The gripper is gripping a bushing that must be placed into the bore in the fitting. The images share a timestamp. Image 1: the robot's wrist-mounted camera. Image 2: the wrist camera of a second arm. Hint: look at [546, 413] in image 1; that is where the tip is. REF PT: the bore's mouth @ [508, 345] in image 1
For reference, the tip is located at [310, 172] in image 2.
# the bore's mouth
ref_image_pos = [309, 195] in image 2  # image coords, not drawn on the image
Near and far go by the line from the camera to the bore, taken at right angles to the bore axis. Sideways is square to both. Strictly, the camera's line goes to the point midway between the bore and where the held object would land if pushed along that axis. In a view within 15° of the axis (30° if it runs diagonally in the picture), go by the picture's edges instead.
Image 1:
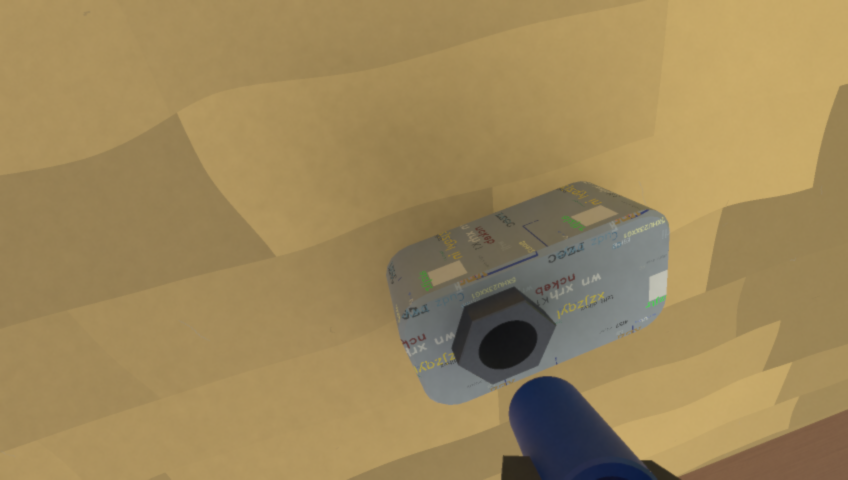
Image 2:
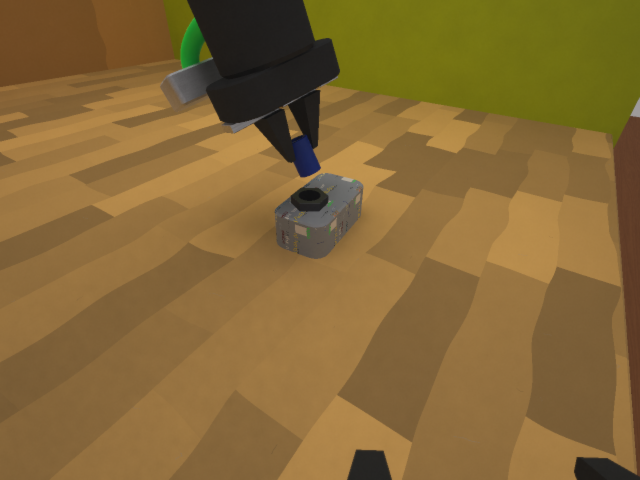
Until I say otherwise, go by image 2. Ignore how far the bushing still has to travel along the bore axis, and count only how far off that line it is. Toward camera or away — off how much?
1.0 mm toward the camera.

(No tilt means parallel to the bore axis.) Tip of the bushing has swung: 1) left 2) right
2

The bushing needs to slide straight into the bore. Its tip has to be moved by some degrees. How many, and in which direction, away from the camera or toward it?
9 degrees, away from the camera.

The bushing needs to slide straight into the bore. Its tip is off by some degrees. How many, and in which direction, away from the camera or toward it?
9 degrees, toward the camera.
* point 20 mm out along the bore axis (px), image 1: [542, 400]
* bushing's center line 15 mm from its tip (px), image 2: [302, 155]
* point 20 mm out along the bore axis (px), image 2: [309, 174]
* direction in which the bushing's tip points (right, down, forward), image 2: [0.40, 0.82, 0.41]
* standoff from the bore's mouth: 22.7 mm
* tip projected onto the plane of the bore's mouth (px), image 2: [310, 195]
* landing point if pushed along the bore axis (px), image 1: [507, 349]
